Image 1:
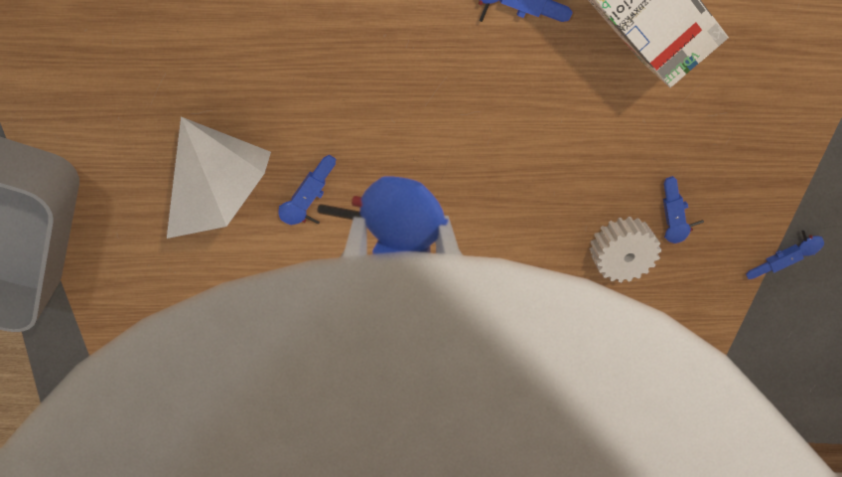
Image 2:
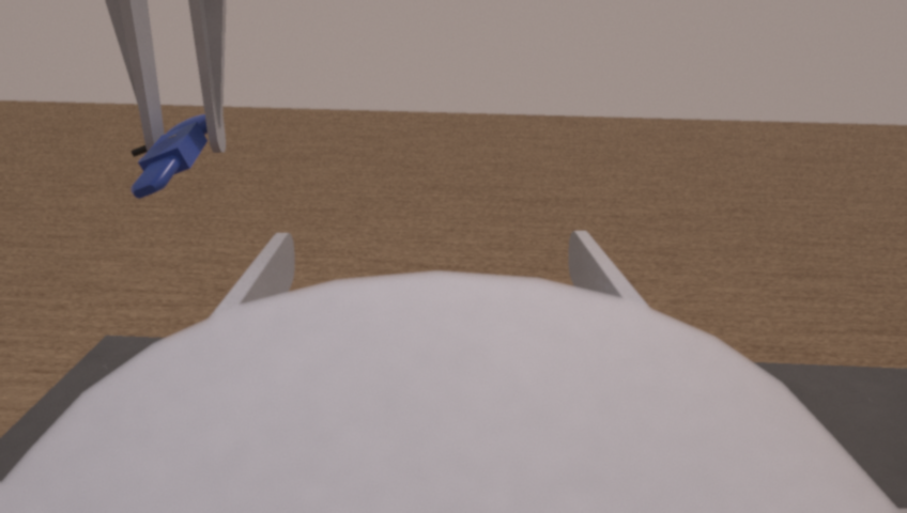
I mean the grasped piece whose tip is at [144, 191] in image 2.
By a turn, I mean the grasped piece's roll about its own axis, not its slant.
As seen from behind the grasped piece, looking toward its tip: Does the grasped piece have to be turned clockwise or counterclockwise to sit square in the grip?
Counterclockwise
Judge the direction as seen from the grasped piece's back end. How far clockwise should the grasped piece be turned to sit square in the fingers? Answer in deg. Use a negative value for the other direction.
-17
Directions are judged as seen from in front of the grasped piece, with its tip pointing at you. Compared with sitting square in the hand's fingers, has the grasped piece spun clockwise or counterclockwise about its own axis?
Counterclockwise
